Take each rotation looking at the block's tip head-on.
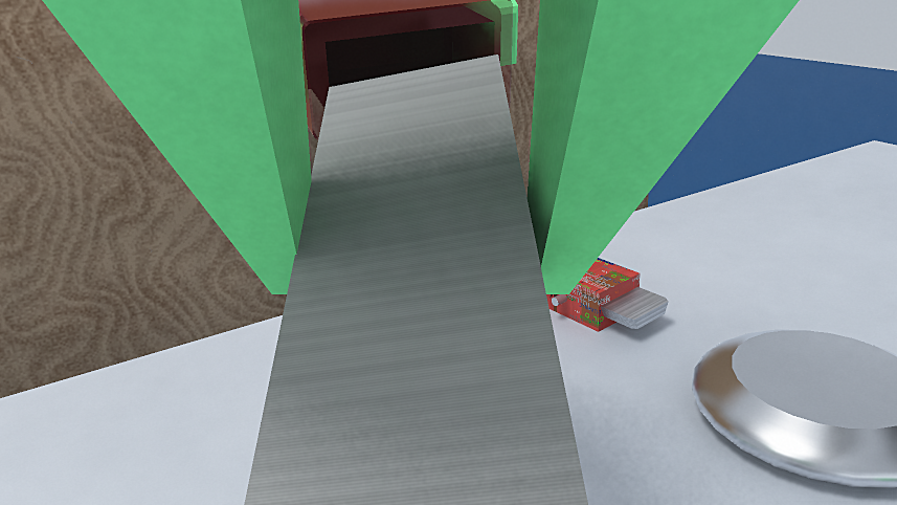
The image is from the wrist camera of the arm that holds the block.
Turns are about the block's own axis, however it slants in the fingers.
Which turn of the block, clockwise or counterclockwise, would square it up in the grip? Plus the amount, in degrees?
11° counterclockwise
